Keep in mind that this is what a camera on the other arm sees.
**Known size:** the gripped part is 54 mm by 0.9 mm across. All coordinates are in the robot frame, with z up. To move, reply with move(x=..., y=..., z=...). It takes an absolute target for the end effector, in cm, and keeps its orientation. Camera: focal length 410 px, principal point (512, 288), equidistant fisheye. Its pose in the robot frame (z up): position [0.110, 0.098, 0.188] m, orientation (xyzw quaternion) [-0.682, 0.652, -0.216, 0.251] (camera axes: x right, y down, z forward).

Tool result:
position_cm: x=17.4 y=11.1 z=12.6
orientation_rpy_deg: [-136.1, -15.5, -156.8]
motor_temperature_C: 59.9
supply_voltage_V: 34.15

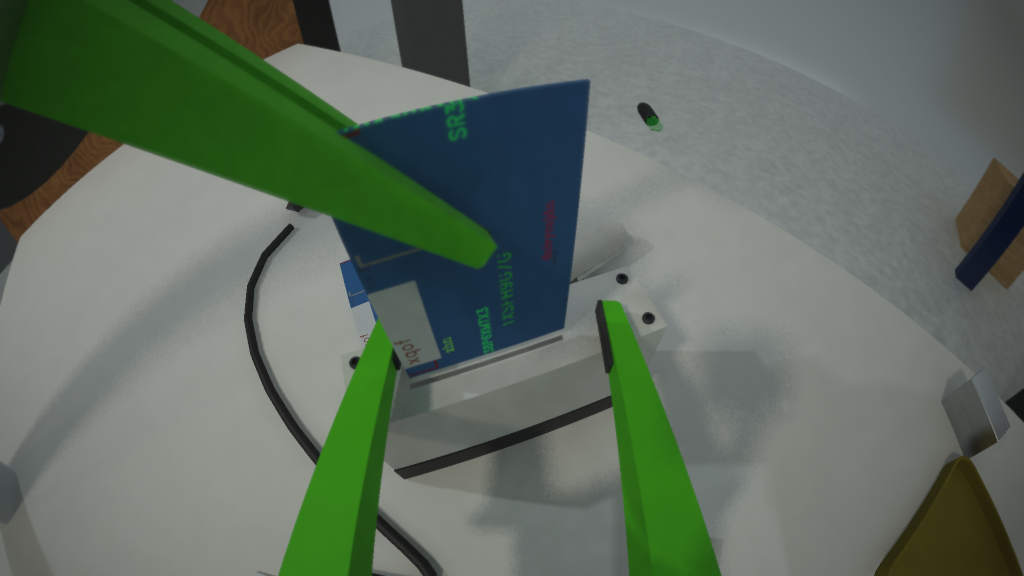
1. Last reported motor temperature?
59.9 C
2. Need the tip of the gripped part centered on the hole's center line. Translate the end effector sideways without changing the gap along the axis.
move(x=17.3, y=11.1, z=12.6)
